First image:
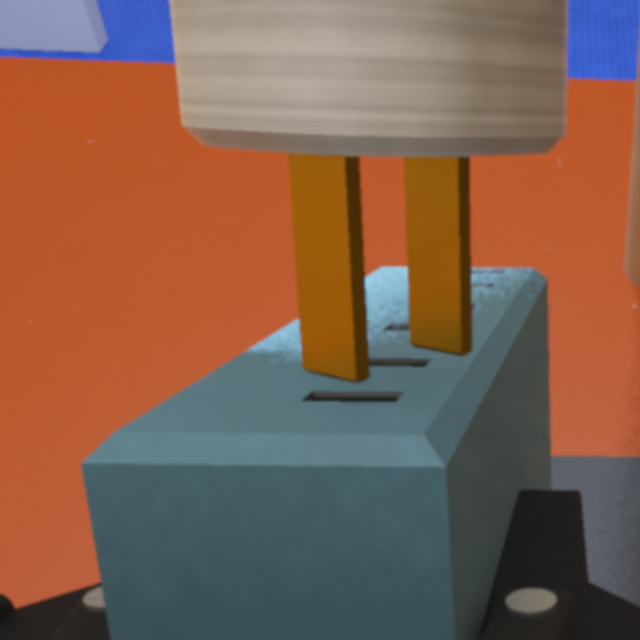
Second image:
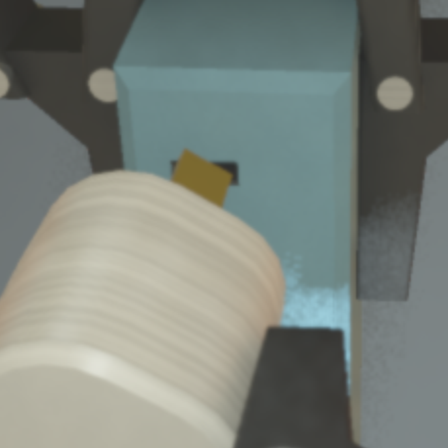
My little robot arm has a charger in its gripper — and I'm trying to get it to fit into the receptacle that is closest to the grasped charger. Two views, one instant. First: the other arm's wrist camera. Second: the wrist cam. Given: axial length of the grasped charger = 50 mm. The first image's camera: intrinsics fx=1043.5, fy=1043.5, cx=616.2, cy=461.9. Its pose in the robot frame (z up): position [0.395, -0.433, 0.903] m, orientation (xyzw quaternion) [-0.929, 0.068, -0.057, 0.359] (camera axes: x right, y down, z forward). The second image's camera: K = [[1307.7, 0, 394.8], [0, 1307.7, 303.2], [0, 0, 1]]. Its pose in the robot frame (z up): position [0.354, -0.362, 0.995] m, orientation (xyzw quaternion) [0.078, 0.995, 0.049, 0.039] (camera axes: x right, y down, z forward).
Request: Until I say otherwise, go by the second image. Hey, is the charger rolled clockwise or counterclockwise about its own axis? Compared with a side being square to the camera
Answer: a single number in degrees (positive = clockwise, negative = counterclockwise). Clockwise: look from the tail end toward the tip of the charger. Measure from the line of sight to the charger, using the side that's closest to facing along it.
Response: 11
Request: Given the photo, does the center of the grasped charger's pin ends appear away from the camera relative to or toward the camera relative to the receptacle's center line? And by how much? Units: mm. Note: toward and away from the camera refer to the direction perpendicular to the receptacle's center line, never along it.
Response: Toward, 2.4 mm
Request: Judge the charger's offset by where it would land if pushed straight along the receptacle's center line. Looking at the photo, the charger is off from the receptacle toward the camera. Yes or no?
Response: Yes
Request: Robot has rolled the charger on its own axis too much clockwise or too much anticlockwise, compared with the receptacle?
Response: clockwise
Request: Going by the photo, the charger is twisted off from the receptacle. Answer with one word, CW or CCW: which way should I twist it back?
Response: CCW
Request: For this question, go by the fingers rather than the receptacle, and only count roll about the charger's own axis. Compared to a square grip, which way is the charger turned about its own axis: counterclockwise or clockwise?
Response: Clockwise
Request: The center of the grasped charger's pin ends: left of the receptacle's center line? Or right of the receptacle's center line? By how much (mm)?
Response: Left, 3.6 mm
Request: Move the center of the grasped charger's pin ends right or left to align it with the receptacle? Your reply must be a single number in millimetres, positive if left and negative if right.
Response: -3.6
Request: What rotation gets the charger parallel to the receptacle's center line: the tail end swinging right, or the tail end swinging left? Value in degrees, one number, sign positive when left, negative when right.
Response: -1
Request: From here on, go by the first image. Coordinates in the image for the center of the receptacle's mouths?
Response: [371, 378]
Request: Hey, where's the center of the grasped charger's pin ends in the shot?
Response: [391, 363]
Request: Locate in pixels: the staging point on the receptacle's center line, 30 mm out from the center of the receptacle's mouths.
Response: [344, 22]
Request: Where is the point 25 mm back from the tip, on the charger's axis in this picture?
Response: [379, 56]
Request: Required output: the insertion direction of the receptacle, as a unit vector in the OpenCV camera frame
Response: [0.00, 0.95, 0.32]
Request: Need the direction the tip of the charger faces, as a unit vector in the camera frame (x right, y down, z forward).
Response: [-0.03, 0.95, 0.32]
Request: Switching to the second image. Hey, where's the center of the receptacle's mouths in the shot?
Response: [208, 218]
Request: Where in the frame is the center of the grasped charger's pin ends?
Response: [181, 203]
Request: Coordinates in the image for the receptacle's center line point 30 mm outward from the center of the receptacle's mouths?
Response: [168, 368]
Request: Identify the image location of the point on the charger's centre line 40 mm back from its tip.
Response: [104, 417]
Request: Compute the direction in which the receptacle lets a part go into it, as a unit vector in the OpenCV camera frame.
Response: [0.02, -0.57, 0.82]
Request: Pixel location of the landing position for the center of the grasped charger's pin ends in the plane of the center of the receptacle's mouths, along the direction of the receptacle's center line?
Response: [183, 193]
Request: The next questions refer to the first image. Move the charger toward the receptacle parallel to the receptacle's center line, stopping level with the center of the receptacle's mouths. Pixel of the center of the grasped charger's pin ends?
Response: [393, 388]
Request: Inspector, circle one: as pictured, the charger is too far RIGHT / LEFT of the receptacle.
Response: Right
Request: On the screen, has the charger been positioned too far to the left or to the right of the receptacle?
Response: It has been positioned too far to the right.
